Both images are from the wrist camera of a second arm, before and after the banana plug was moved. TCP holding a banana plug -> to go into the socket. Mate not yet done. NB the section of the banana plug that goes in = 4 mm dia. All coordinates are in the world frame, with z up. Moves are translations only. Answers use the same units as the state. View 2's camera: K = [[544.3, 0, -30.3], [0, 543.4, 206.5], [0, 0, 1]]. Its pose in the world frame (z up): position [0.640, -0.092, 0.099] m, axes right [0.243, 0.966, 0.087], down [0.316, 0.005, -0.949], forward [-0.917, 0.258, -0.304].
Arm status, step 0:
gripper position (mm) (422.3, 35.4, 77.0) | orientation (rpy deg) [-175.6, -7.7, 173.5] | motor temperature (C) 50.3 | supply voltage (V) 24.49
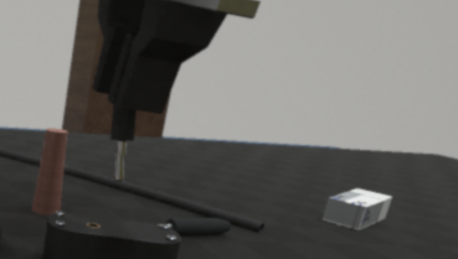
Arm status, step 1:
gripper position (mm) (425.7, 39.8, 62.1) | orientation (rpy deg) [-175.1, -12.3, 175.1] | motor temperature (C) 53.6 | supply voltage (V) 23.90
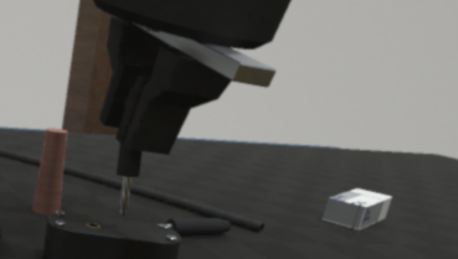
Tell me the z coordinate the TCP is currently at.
62.1
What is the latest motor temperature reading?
53.6 C
